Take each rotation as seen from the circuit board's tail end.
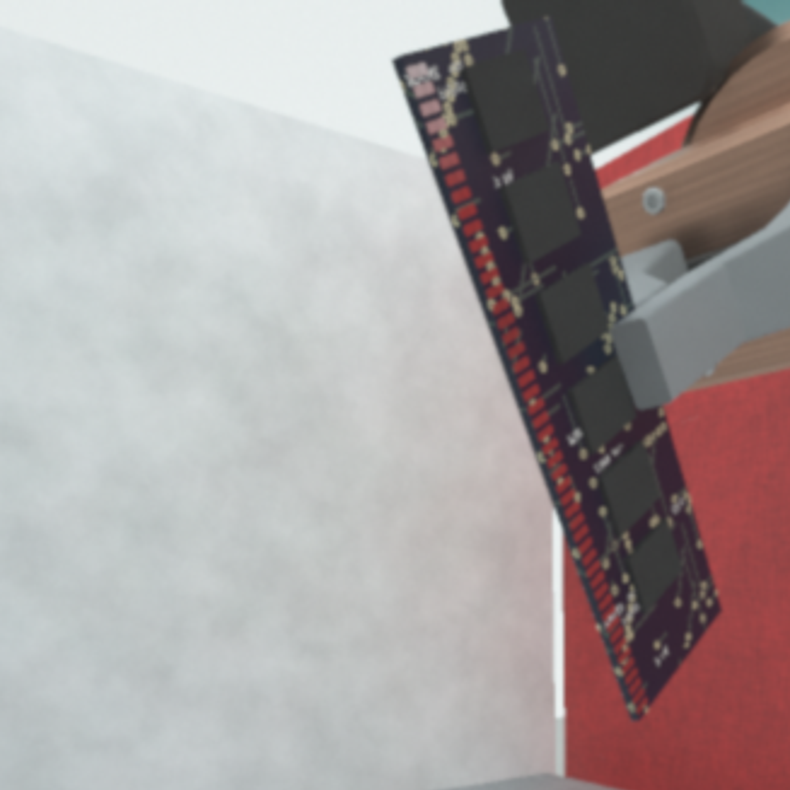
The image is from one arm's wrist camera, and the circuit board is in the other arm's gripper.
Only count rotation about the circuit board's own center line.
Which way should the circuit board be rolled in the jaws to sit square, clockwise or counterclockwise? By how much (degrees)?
clockwise, 2.9 degrees
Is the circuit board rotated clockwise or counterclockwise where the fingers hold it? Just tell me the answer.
counterclockwise
